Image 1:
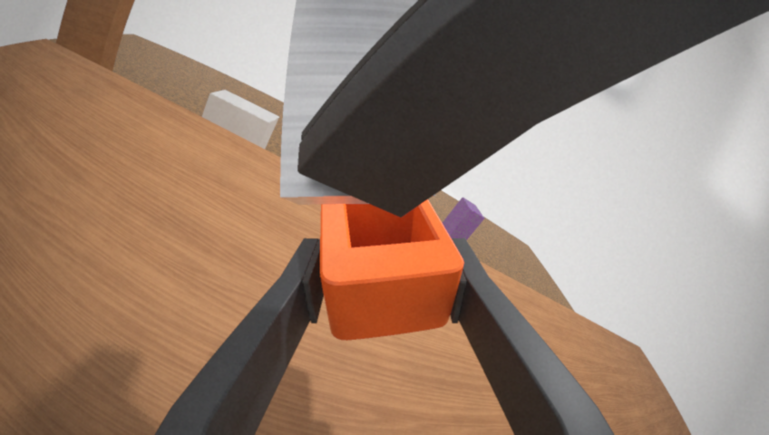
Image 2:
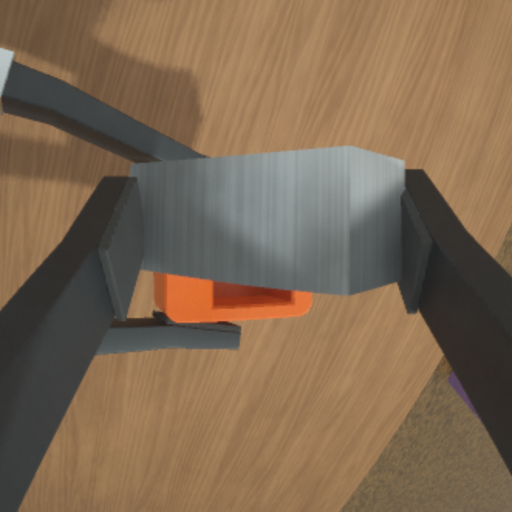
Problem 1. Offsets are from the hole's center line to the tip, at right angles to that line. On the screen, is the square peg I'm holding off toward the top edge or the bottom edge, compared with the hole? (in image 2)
top
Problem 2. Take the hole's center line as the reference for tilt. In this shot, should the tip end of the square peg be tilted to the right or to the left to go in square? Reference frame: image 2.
It should be tilted to the right.
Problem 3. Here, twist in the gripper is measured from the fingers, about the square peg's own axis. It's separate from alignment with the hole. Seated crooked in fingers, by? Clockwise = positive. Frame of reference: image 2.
+3.8°
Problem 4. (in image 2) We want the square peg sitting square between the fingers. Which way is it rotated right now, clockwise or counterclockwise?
Right now it's rotated clockwise, by 3.8°.
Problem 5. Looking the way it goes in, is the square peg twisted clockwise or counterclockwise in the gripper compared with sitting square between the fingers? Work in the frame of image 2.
It's twisted clockwise in the gripper.
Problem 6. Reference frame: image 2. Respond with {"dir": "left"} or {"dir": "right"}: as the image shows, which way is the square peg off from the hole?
{"dir": "left"}
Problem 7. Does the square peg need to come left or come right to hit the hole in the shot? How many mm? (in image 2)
Right, 36.3 mm
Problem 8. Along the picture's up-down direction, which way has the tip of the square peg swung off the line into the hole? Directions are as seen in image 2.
Upward
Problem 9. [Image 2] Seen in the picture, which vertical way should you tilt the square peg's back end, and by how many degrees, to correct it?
Up, 2.6°
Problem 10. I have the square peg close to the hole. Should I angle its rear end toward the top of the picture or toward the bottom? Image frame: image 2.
Top
